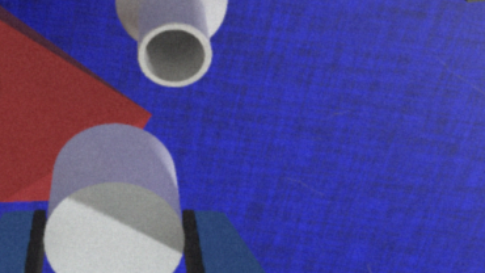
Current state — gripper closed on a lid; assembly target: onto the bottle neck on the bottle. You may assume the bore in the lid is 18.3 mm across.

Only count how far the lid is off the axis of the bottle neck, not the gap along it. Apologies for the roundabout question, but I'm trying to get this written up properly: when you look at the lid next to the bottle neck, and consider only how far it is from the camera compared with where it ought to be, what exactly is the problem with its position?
It's too far from the camera

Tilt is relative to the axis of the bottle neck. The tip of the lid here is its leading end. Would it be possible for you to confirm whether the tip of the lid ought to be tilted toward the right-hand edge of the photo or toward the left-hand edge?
It ought to be tilted toward the right-hand edge.

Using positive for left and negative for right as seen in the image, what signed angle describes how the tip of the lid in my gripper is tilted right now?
2.7°

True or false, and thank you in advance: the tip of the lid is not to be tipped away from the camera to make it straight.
True

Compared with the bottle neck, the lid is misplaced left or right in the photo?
Left

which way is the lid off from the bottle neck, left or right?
left

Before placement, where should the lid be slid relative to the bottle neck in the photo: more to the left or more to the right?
It should be slid more to the right.
